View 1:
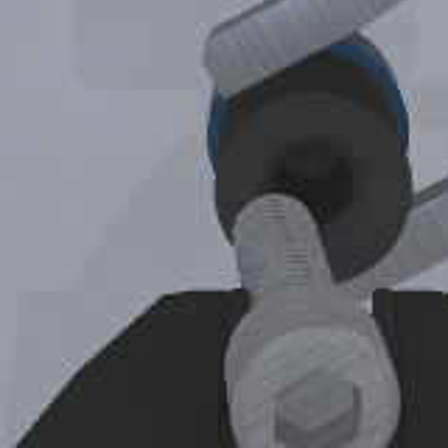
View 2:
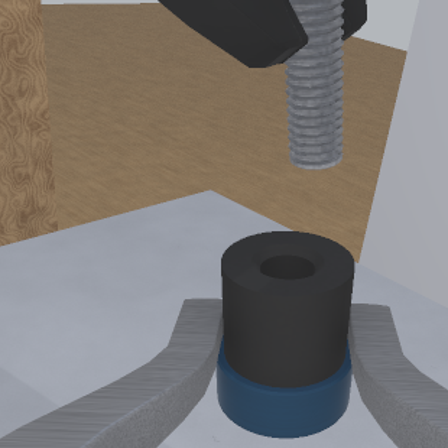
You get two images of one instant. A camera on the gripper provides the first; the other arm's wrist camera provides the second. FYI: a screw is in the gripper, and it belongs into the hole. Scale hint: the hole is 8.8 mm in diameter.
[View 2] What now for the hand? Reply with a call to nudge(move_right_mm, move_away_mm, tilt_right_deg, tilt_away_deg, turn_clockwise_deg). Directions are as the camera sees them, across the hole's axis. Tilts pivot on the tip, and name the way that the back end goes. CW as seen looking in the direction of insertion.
nudge(-3.5, -3.0, 5, 4, 0)
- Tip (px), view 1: (274, 232)
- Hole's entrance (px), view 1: (313, 190)
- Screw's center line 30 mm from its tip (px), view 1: (317, 412)
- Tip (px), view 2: (316, 159)
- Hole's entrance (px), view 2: (287, 260)
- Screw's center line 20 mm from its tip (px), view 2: (312, 7)
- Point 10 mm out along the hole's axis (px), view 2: (290, 200)
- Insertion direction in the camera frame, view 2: [-0.01, 0.80, 0.59]
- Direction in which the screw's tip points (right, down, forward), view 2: [0.07, 0.76, 0.64]
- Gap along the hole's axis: 15 mm
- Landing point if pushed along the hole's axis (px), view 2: (310, 252)
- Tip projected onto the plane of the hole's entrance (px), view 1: (273, 174)
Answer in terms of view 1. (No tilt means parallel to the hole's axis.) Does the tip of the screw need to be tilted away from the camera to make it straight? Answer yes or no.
yes
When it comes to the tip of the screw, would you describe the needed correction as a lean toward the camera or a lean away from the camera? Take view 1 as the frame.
Away
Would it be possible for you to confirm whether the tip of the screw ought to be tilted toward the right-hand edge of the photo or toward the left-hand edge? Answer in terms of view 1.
It ought to be tilted toward the right-hand edge.
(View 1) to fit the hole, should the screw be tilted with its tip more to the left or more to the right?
right
